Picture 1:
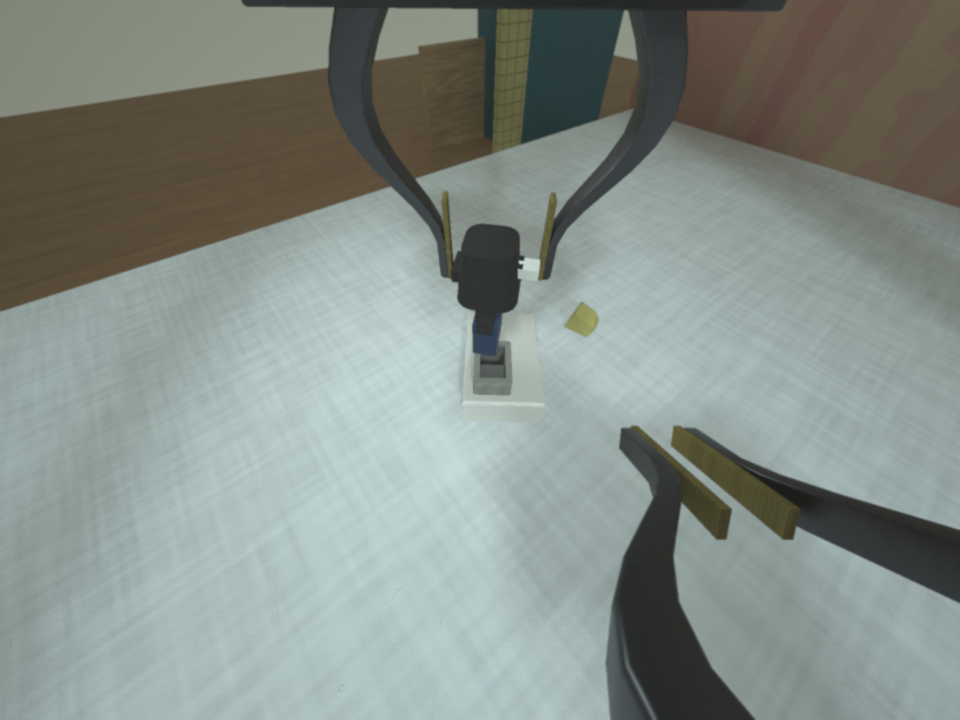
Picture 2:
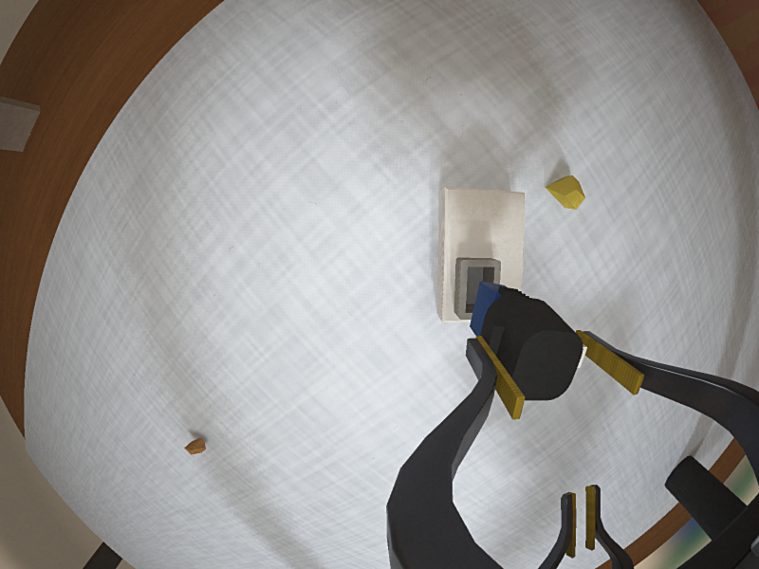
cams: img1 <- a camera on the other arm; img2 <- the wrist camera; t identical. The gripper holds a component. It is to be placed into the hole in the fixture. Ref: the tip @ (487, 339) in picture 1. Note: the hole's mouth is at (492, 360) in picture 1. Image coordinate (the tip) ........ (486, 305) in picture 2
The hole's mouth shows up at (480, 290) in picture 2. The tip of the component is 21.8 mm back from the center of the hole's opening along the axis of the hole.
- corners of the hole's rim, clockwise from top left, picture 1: (480, 344), (505, 345), (506, 378), (479, 377)
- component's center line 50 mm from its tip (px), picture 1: (490, 263)
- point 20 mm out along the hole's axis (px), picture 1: (494, 338)
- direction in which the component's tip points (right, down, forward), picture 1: [0.00, 0.58, 0.81]
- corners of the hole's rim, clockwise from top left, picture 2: (467, 266), (494, 267), (491, 312), (465, 313)
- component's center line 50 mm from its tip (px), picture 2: (532, 352)
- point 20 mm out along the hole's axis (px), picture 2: (492, 298)
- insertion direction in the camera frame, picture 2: [0.00, -0.17, 0.99]
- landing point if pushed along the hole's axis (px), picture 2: (473, 295)
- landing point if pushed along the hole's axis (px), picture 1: (486, 364)
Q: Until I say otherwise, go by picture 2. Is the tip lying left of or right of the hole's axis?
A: left
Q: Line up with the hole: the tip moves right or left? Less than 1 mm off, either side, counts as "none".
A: right
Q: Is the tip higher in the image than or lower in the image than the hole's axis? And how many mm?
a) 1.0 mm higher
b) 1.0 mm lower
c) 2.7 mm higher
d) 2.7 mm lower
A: d
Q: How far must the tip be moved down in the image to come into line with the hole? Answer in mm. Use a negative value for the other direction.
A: -2.7
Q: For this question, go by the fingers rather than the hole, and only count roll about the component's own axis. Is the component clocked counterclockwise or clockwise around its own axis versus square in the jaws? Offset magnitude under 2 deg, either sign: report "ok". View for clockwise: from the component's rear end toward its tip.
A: clockwise
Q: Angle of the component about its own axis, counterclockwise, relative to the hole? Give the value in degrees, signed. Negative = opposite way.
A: -8.8
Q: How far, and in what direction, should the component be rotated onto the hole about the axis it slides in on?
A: 8.8 degrees counterclockwise
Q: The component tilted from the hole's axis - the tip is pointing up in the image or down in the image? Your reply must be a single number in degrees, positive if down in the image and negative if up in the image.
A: -2.8
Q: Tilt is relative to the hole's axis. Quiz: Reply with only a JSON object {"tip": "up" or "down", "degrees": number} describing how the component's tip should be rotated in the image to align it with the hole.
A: {"tip": "down", "degrees": 2.8}
